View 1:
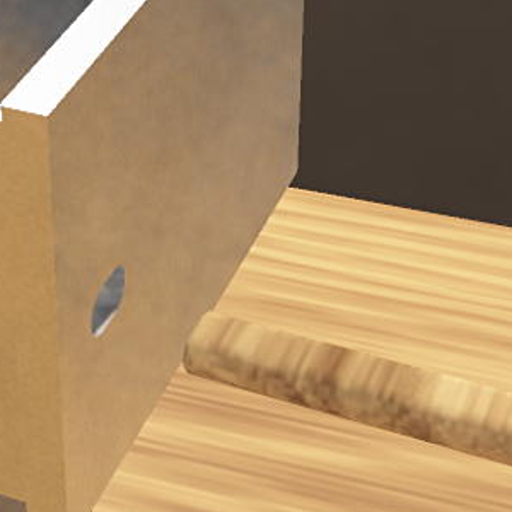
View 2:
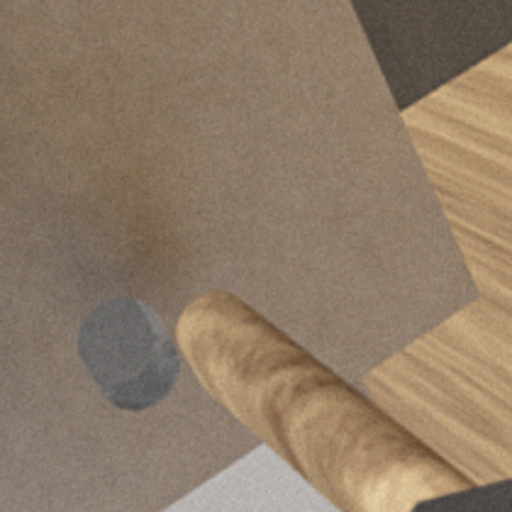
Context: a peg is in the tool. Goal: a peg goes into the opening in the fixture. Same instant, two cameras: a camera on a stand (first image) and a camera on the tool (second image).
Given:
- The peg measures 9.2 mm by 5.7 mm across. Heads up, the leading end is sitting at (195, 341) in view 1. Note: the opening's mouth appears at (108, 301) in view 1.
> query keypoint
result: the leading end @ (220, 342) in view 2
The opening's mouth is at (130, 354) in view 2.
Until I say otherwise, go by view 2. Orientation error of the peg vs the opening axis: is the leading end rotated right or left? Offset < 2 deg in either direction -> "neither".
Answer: neither
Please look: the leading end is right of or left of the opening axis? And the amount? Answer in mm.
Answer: Right, 3.7 mm
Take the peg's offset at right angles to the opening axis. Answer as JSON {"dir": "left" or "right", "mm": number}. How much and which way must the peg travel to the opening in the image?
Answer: {"dir": "left", "mm": 3.7}
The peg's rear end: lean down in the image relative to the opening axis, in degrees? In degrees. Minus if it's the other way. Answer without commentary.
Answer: 0.0
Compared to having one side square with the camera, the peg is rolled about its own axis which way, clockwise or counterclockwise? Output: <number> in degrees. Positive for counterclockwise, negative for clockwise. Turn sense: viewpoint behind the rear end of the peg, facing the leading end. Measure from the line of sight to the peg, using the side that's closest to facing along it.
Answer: -17.8
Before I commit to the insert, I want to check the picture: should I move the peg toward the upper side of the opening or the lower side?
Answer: Move it toward the lower side in the picture.
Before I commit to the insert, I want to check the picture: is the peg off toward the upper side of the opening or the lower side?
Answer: It's off toward the upper side in the picture.
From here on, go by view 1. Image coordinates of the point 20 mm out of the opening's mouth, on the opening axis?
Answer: (263, 341)
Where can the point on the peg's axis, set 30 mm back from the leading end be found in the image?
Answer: (435, 408)
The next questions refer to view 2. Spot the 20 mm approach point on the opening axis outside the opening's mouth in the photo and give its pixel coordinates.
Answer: (230, 453)
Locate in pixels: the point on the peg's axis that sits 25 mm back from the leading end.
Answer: (377, 475)
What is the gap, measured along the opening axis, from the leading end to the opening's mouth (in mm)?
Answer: 10.4 mm
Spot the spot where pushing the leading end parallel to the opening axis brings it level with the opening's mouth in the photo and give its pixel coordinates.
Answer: (169, 297)
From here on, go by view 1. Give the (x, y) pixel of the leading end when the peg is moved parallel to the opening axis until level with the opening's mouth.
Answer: (117, 320)
